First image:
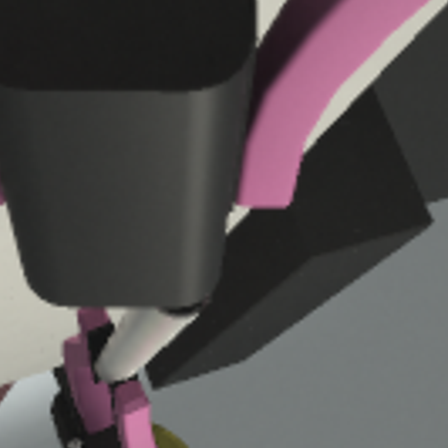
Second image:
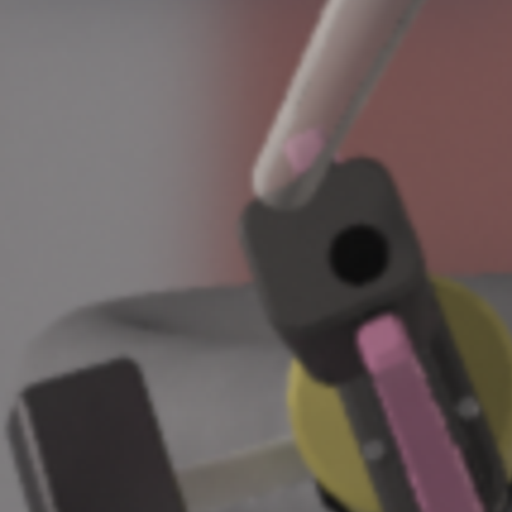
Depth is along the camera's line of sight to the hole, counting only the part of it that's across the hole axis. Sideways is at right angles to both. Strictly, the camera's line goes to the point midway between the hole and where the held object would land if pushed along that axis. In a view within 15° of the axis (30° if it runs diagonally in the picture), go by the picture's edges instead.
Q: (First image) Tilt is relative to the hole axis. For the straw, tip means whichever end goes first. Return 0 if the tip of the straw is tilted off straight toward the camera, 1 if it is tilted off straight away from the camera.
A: 0

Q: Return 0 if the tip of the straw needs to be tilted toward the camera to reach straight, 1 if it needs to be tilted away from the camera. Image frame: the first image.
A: 1

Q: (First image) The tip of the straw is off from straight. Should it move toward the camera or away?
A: away

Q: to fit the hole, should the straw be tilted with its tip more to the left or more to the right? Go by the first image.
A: left

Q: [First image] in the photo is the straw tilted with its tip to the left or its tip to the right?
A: right

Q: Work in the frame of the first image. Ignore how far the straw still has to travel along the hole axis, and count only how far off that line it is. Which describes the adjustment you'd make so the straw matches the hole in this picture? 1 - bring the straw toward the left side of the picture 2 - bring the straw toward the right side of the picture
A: 1

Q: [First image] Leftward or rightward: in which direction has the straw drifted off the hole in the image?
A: Rightward

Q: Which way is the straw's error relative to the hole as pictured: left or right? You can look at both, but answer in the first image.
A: Right

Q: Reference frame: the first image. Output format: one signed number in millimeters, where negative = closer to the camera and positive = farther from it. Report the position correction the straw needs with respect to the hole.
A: 7.4

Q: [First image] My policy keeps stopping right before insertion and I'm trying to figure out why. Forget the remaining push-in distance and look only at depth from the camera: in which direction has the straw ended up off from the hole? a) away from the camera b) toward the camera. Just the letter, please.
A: b
